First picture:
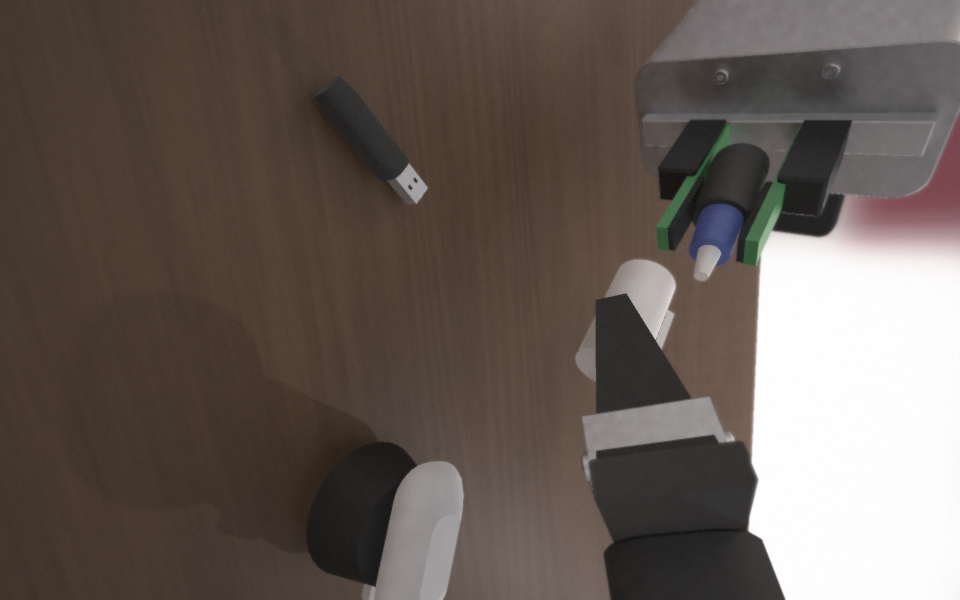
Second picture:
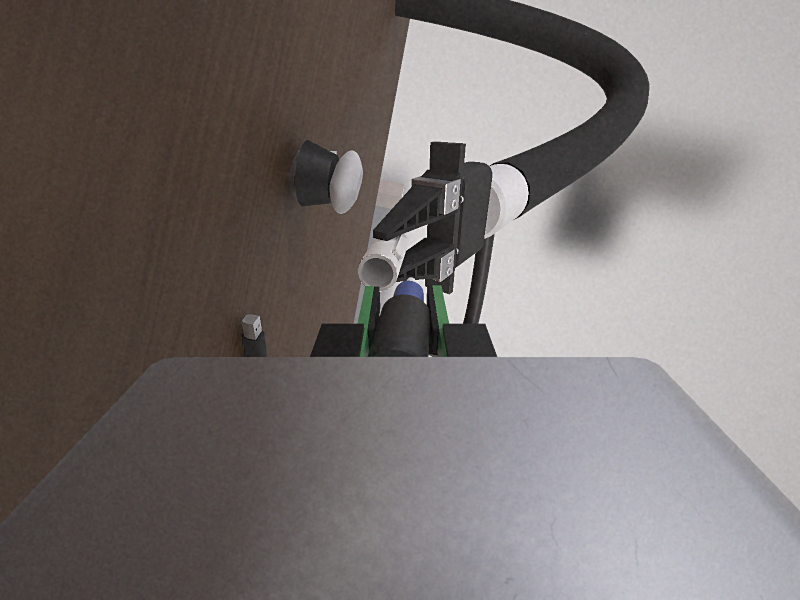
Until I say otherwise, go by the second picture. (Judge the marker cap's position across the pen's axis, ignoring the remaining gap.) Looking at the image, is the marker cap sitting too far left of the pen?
Yes

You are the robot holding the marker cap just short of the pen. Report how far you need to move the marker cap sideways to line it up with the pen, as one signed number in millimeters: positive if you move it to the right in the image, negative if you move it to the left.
+15.8 mm

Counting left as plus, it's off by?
15.8 mm

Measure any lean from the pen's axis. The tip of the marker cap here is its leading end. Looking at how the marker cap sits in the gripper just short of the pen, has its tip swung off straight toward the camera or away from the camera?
Its tip has swung 3° toward the camera.

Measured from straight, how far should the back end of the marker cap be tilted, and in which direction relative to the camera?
3°, toward the camera

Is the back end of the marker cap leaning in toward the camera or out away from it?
away

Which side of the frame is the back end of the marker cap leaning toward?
Right

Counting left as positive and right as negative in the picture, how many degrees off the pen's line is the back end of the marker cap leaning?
-2°
